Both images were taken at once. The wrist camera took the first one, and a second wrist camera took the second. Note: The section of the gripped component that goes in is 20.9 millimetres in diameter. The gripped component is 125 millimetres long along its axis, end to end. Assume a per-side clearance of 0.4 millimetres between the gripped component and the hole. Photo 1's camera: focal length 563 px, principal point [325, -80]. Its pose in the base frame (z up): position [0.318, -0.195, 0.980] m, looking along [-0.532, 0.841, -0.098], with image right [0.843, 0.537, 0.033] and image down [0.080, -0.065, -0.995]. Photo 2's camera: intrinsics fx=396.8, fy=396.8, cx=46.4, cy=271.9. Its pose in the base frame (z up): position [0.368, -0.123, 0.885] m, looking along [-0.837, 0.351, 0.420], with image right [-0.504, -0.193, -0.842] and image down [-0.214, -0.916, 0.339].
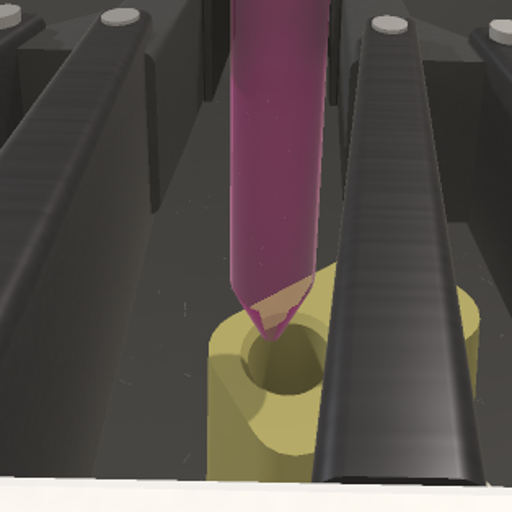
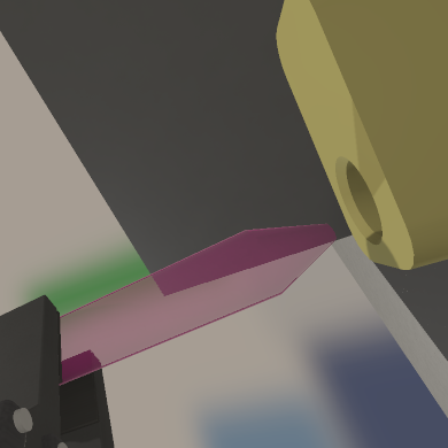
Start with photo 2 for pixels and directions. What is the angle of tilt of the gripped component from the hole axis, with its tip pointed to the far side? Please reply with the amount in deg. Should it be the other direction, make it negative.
8

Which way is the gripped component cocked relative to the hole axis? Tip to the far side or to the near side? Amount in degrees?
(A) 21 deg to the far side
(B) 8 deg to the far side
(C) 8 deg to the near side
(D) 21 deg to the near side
B

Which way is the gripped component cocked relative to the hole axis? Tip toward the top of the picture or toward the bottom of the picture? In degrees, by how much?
Up, 6 deg

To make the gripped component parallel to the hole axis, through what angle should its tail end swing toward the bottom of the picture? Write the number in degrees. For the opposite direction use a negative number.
-6

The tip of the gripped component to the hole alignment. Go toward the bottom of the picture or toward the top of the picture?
Up

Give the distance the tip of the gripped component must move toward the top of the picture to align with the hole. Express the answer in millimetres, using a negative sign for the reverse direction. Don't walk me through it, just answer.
5.7

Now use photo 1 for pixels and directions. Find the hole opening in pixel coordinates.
[289, 350]

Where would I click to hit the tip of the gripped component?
[271, 331]

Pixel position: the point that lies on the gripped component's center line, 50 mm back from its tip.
[276, 165]

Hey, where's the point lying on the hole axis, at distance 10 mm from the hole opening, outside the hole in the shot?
[290, 314]

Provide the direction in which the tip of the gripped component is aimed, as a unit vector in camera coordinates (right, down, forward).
[-0.05, 0.96, 0.27]

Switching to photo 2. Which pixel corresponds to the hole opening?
[357, 200]

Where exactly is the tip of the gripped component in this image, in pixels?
[330, 232]

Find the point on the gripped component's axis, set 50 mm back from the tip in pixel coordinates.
[161, 306]

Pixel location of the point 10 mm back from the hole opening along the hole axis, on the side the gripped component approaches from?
[315, 215]

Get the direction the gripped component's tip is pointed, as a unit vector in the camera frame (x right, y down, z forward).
[0.86, -0.44, -0.28]

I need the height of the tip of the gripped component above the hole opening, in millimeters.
8.2 mm

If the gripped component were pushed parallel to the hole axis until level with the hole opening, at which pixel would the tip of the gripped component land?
[365, 220]

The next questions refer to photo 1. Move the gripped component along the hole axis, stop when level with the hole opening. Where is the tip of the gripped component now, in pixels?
[270, 360]

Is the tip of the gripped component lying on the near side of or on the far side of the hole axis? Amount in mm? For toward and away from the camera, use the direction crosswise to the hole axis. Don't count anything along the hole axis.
Near side, 3.0 mm
